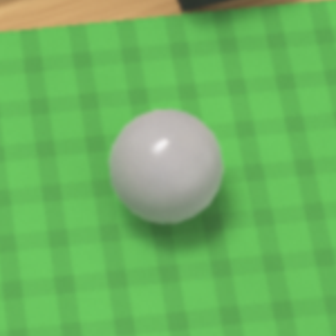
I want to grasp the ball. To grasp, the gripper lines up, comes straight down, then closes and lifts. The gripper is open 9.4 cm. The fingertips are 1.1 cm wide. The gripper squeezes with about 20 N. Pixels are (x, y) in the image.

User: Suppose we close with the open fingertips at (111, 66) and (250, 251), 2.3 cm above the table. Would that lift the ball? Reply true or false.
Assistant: true
